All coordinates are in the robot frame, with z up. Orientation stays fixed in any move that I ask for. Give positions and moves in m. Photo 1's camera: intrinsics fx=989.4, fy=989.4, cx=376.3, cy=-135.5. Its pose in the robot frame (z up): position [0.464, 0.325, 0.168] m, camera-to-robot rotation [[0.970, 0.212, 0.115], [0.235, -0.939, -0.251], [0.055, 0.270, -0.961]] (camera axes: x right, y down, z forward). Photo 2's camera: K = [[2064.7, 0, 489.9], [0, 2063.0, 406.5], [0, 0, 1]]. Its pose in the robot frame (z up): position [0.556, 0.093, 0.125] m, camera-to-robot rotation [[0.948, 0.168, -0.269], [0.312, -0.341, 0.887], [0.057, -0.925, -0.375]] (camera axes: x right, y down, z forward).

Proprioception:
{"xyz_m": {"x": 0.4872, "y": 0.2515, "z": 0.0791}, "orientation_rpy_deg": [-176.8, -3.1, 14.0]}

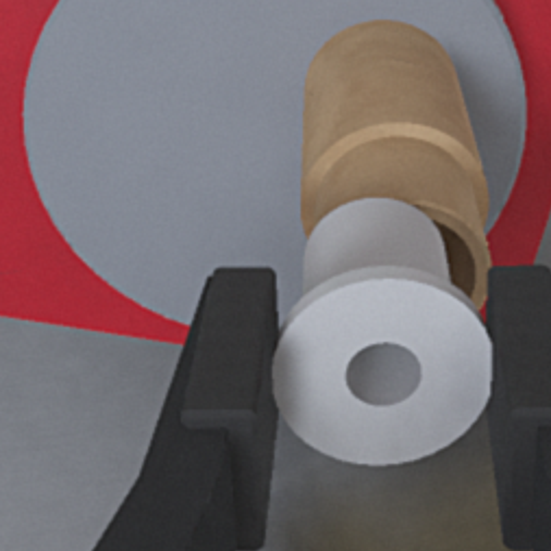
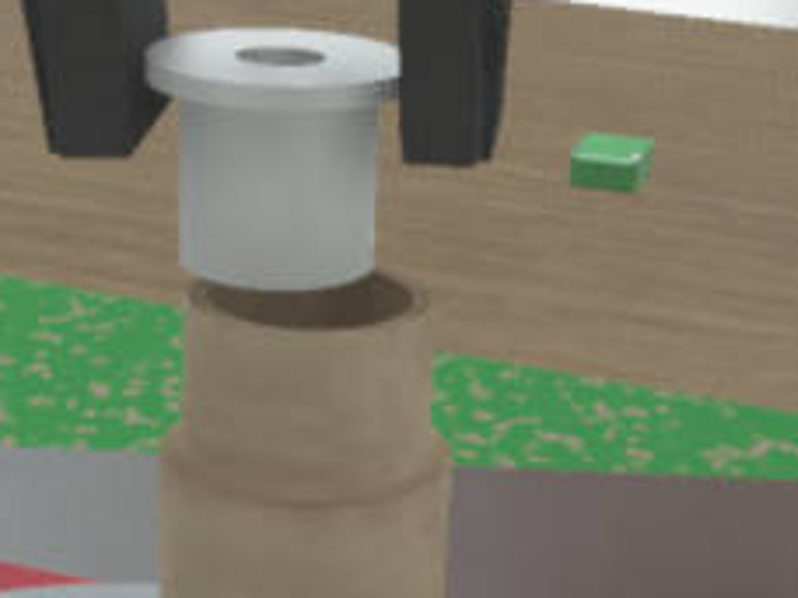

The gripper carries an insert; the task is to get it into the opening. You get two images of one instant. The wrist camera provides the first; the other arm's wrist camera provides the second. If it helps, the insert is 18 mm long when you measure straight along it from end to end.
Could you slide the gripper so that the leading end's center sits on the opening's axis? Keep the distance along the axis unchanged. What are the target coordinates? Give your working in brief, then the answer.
Now at {"x": 0.4872, "y": 0.2515, "z": 0.0791}
Move by {"x": 0.0045, "y": -0.0031, "z": 0.0000}
x: 0.4872 + 0.0045 = 0.4917
y: 0.2515 - 0.0031 = 0.2484
z: 0.0791 + 0.0000 = 0.0791
=> {"x": 0.4917, "y": 0.2484, "z": 0.0791}
